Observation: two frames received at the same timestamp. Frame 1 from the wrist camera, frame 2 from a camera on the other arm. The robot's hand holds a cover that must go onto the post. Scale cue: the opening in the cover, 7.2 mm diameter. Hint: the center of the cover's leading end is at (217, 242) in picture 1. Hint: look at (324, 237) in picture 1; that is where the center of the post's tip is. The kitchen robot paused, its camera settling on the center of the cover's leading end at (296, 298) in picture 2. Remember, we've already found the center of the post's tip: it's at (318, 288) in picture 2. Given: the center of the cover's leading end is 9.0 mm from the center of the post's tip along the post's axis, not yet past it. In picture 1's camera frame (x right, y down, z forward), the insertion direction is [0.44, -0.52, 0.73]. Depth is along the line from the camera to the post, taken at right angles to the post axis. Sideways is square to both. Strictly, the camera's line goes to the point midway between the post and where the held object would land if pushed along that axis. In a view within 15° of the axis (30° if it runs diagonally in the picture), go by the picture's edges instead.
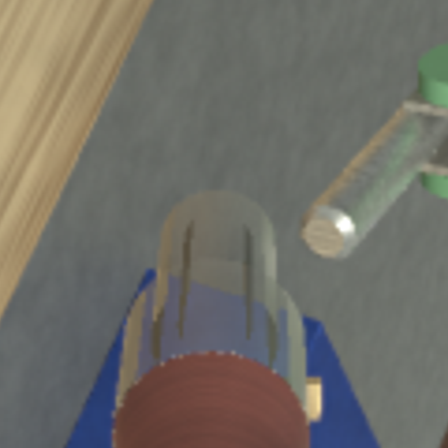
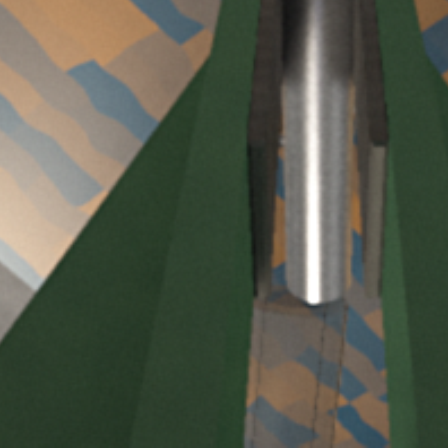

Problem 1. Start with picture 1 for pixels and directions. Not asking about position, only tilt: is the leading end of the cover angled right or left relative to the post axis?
left
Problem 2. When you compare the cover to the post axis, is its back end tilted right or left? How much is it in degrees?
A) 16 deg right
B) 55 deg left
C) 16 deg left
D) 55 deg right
A
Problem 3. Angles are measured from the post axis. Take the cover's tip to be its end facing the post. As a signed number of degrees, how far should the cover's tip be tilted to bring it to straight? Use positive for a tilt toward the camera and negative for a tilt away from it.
+21°
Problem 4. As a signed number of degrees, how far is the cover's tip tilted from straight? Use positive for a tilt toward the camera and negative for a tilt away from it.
-21°
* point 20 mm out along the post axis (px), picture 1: (245, 326)
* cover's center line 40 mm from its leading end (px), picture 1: (211, 420)
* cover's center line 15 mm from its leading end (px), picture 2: (285, 415)
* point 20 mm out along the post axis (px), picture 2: (318, 412)
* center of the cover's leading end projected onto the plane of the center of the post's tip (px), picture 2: (294, 239)
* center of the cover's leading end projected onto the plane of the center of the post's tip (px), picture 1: (253, 204)
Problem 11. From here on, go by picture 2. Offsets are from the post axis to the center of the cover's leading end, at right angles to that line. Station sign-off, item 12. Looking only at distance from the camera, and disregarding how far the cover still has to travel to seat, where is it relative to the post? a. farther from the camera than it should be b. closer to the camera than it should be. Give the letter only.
a
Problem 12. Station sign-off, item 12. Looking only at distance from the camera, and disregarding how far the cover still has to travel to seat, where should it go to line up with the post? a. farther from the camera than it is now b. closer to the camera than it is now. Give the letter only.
b
